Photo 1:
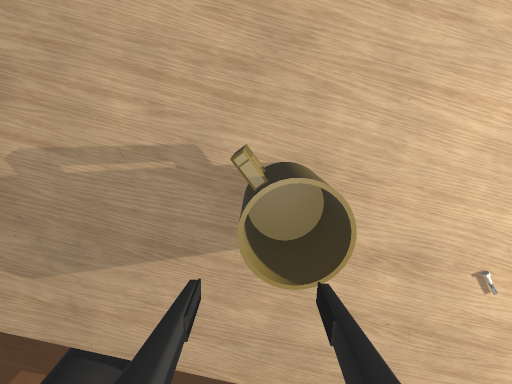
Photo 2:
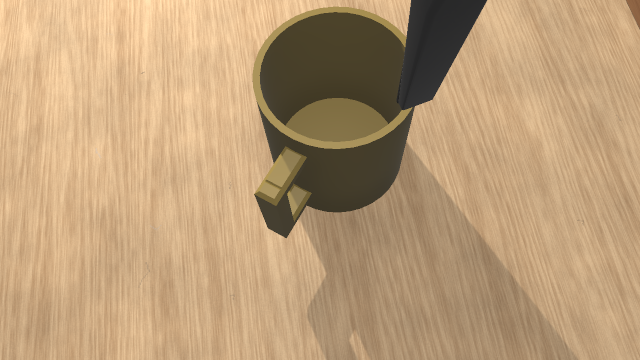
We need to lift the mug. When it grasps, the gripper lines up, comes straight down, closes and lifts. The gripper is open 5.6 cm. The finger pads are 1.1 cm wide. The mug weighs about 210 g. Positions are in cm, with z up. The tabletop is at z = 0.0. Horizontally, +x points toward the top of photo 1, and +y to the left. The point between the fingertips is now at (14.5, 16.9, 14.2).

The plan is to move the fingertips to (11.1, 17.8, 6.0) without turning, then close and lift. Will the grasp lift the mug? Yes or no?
No

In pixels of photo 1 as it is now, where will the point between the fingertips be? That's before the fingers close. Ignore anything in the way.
(247, 271)

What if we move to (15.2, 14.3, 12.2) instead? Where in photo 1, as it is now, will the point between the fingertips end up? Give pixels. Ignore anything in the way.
(308, 259)

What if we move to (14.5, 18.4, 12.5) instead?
(231, 272)
